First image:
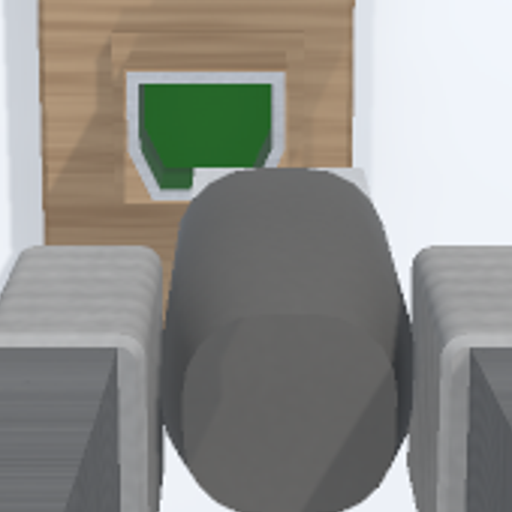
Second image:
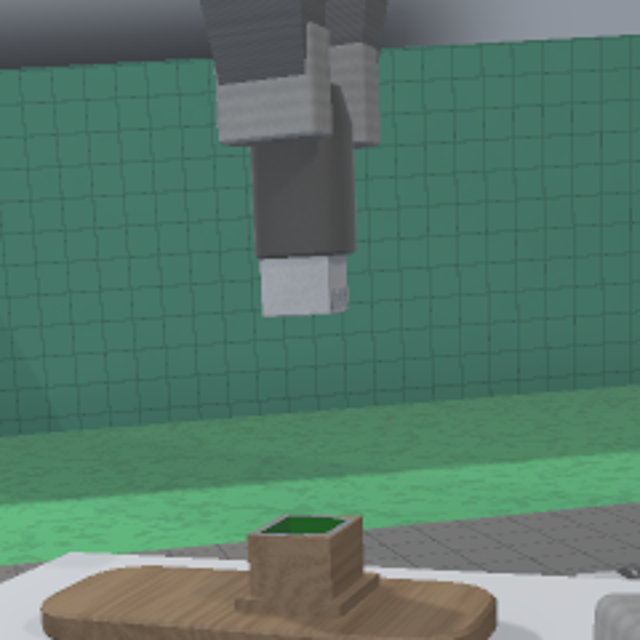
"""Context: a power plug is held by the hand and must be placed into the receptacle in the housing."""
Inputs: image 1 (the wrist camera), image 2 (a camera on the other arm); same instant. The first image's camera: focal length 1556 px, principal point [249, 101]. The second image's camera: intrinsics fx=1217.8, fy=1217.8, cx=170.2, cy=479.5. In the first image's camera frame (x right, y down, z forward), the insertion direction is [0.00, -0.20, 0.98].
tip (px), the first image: [278, 231]
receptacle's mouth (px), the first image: [206, 136]
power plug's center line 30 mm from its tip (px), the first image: [287, 376]
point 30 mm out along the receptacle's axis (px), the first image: [197, 217]
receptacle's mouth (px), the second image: [305, 525]
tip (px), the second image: [308, 313]
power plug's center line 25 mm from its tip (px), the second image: [302, 159]
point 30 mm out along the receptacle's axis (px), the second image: [296, 345]
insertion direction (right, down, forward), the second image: [0.07, 0.98, 0.17]
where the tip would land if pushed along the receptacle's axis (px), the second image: [318, 517]
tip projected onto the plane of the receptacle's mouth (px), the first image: [270, 134]

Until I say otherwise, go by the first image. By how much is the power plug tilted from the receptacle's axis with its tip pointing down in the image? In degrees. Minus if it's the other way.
-1

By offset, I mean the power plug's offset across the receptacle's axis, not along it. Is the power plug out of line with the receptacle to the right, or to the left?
right

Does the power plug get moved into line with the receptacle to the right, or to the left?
left

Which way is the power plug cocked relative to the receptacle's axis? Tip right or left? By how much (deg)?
0°

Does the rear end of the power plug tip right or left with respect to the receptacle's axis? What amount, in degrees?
0°

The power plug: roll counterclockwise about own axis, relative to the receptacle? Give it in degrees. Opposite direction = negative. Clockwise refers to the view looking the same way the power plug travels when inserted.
0

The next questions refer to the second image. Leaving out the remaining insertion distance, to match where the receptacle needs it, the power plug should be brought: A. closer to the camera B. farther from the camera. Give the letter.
A

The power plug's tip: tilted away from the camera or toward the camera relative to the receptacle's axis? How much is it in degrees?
away, 1°
